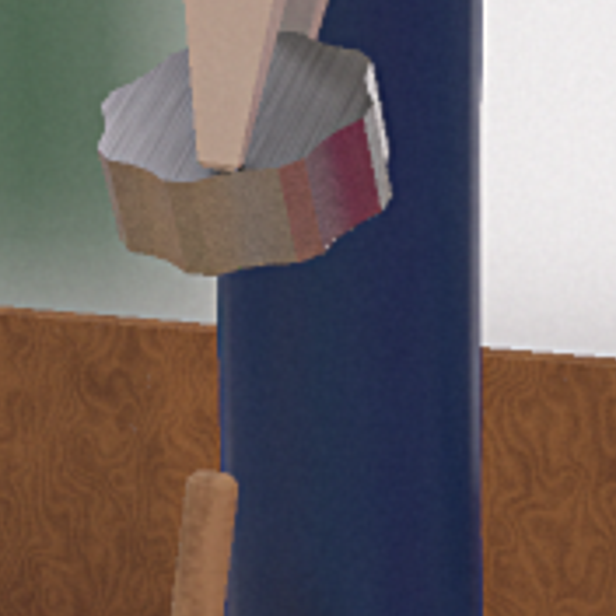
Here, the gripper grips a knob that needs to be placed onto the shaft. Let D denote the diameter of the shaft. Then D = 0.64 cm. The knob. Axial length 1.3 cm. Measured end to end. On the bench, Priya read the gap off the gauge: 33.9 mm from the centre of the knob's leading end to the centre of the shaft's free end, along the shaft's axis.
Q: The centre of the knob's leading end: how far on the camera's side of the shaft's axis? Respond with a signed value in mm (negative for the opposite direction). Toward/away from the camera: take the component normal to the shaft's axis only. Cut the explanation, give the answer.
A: -3.0
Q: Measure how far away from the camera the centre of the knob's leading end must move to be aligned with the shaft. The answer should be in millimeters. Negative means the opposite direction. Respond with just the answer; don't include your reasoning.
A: -3.0
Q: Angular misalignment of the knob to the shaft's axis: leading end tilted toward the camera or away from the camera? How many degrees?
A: 25 deg away
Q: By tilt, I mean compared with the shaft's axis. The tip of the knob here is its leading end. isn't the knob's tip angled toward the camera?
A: no
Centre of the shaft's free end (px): (213, 474)
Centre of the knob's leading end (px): (255, 198)
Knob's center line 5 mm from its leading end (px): (247, 163)
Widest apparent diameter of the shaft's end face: 36 px
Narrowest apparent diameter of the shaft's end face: 7 px
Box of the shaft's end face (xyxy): [195, 470, 231, 479]
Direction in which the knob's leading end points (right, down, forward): [0.19, 0.81, 0.56]
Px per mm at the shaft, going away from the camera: 1.6
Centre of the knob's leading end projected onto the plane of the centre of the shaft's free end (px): (222, 471)
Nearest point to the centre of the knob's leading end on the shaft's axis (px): (246, 199)
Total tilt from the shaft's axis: 30 deg
